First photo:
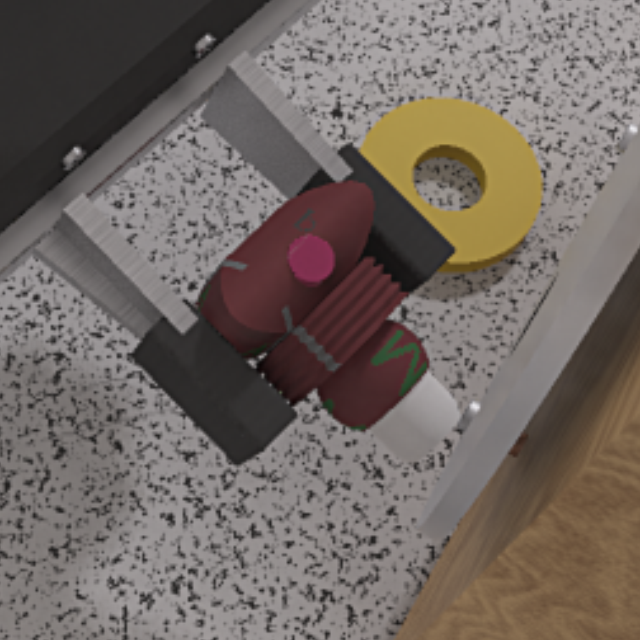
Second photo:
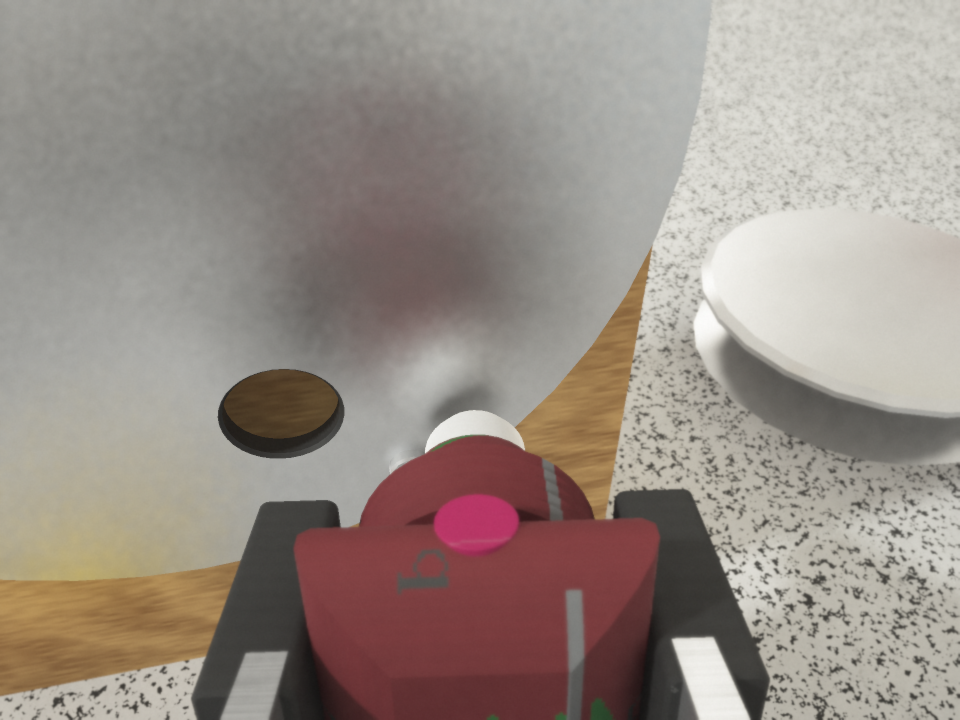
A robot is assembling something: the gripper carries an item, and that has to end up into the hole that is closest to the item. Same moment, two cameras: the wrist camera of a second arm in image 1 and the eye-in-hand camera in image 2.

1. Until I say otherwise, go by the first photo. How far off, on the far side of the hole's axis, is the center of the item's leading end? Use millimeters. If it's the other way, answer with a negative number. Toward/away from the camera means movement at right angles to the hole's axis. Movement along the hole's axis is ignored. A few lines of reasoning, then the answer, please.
The first photo: tip at (435, 439), hole at (534, 314)
The second photo: tip at (474, 444), hole at (282, 415)
Let g be the gap along the axis, d the offset away from the first photo's camera, and s the offset downward in the first photo
s ≈ 29.2 mm
In the first photo it looks 3.9 mm out along the axis: 1.0 g + 0.02 d = 3.9
In the second photo it looks 6.0 mm out along the axis: 0.69 g + 0.7 d + 0.21 s = 6.0
Solving: g = 4.0 mm, d = -4.1 mm
Answer: -4.1
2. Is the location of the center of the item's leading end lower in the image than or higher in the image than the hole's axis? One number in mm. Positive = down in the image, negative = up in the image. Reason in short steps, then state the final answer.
Tip at (435, 439), hole at (534, 314)
Gap along the axis ≈ 4.1 mm
Pushed straight in, it lands at (455, 450)
Its miss has a component of 157.3 px down in the image
Scale that way ≈ 5.39 px/mm
Offset = 157.3 / 5.39 = 29.2 mm
Answer: 29.2
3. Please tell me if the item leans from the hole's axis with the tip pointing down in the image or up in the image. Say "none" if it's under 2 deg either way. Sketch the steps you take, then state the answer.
Tip at (435, 439)
50 mm back along its center line: (246, 246)
If it were straight, that would be at (207, 302)
The difference has a component of 68.6 px up in the image
At about 5.26 px/mm, that's 68.6 / 5.26 = 13.0 mm
Its back end leans asin(13.0 / 50) = 15° that way, so its tip points down in the image
Answer: down
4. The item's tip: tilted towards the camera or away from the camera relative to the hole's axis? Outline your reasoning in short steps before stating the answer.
If it were straight, the item would be seen about 89° from end-on
It's seen about 82° from end-on
Its back end leans 89 - 82 = 7° towards the camera, so its tip points away from the camera
Answer: away
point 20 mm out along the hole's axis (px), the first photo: (439, 261)
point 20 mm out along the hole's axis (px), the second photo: (286, 522)
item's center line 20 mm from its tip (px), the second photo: (477, 528)
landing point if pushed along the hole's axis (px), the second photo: (469, 426)
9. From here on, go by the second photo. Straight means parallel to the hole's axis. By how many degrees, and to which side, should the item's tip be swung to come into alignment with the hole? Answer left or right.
10 degrees, left
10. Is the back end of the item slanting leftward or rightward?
It slants leftward.
